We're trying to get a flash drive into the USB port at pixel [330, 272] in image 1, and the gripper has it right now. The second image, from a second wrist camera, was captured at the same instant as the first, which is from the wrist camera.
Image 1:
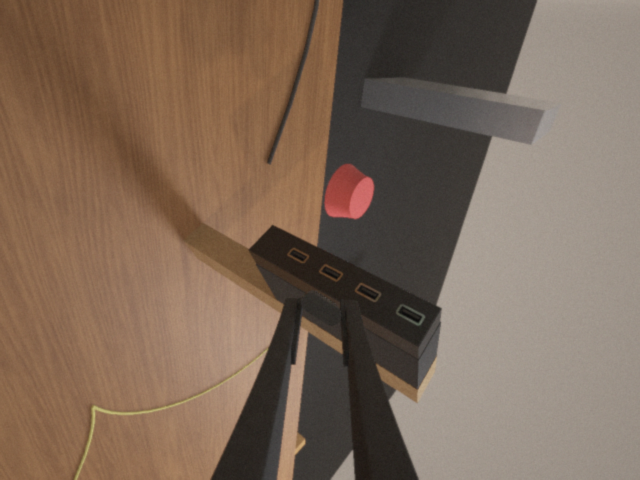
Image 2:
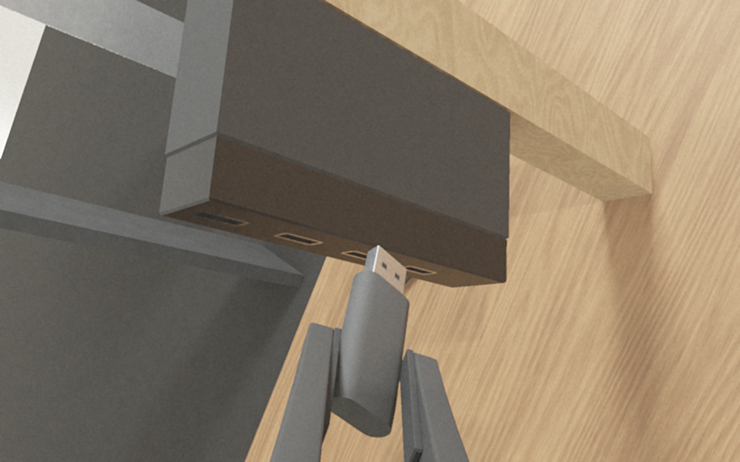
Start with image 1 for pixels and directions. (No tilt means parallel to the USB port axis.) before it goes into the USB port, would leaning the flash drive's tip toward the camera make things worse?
no

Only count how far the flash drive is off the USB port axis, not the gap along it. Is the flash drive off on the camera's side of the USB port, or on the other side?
the camera's side

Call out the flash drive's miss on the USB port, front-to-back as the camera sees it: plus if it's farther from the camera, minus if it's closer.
-20.3 mm

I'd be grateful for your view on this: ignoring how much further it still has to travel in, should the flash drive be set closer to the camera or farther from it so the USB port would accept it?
farther

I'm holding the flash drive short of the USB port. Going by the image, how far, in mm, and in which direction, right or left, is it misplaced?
10.9 mm, left

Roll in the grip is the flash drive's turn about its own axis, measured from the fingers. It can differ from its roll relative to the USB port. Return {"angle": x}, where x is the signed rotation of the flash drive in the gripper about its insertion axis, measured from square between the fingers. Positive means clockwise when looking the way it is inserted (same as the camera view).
{"angle": 30}
